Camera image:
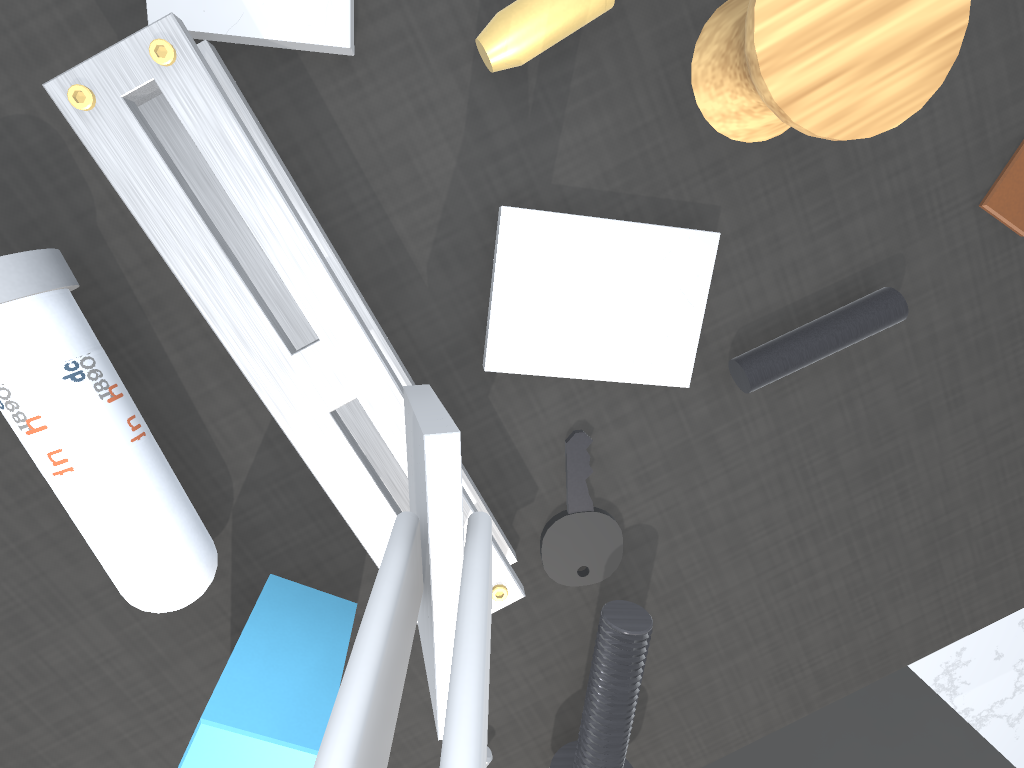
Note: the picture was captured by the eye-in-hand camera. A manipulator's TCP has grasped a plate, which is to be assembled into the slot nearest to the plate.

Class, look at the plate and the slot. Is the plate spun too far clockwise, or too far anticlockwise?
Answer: clockwise
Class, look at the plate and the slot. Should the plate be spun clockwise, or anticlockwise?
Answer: anticlockwise
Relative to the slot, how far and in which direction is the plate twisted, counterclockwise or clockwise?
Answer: It's twisted 27° clockwise.
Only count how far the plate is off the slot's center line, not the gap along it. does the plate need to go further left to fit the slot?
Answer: yes
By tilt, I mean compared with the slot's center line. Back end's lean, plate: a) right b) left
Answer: a
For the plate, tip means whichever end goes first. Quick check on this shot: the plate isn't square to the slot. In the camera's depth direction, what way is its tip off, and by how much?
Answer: Away from the camera, 5°
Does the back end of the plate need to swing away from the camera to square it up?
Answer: Yes
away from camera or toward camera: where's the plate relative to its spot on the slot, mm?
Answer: toward camera, 2.5 mm
